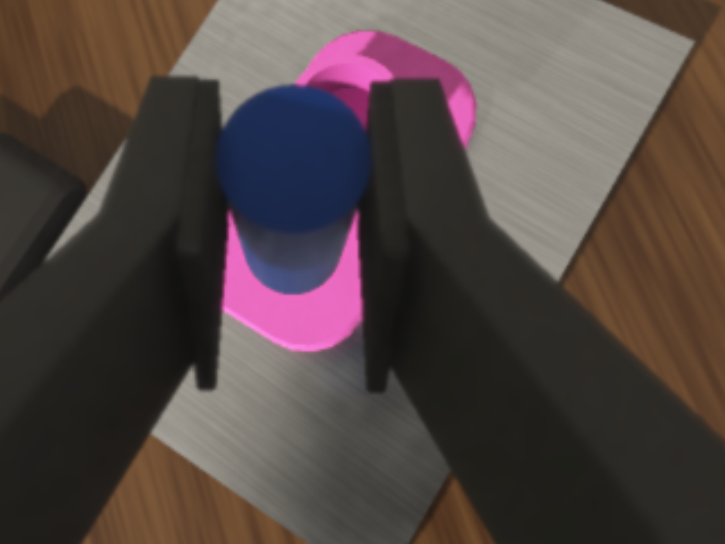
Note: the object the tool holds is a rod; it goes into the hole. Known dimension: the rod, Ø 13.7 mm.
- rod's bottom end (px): (292, 245)
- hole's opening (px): (344, 107)
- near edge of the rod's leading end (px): (309, 291)
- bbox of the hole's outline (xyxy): [297, 63, 392, 152]
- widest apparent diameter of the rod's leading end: 98 px
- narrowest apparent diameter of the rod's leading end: 96 px
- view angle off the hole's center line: 22.8°
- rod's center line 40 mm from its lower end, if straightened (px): (227, 151)
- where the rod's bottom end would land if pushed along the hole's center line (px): (307, 267)
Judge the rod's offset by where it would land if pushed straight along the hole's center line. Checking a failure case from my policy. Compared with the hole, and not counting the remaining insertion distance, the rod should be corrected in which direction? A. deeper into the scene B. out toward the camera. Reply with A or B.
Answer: A
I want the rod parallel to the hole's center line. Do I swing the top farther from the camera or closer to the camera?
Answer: farther
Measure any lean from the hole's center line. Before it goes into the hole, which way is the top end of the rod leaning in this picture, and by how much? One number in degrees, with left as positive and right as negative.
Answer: -7.4°
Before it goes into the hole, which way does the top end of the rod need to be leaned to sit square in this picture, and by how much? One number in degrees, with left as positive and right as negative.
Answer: 7.4°
